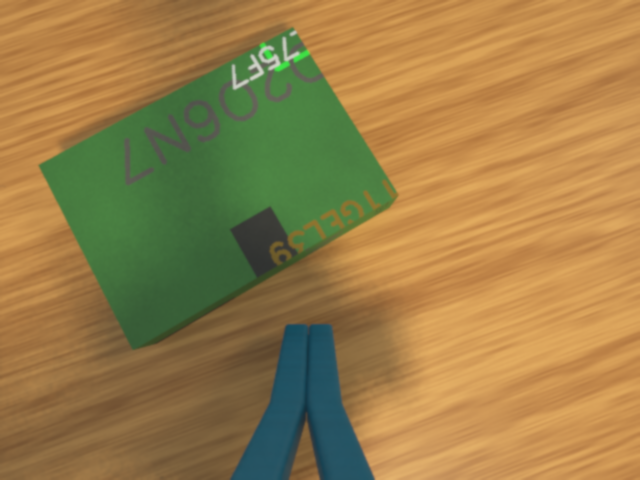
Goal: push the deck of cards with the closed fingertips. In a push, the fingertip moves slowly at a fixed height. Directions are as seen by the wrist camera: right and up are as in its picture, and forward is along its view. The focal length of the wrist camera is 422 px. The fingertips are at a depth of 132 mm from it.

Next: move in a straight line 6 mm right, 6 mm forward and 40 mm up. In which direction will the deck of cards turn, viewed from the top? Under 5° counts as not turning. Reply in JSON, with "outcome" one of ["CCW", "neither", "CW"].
{"outcome": "CCW"}

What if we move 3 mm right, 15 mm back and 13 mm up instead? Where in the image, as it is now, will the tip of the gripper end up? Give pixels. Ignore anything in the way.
(318, 303)
